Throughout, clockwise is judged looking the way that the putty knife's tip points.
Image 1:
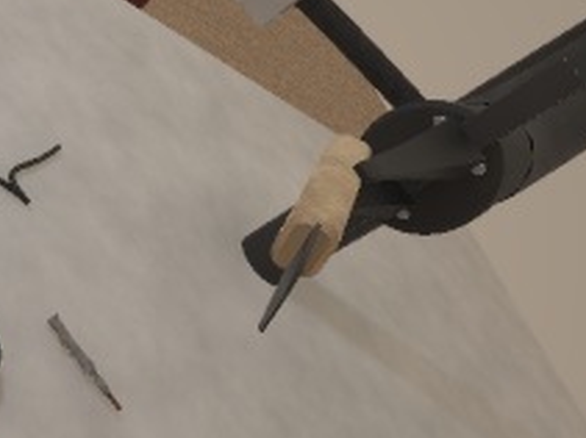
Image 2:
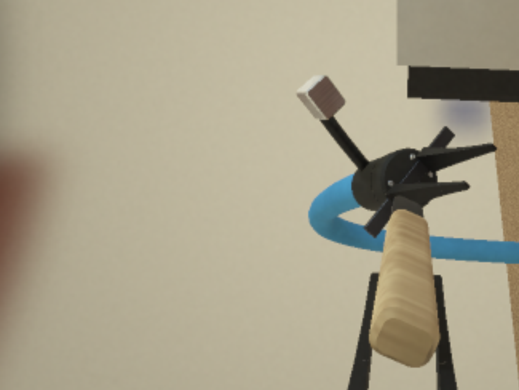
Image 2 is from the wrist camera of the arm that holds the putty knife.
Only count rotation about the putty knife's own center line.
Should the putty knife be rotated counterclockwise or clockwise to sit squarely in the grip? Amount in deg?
counterclockwise, 23 degrees

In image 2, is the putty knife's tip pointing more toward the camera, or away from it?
away

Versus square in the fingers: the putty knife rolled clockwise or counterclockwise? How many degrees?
clockwise, 23 degrees

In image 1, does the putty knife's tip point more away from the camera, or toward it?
toward
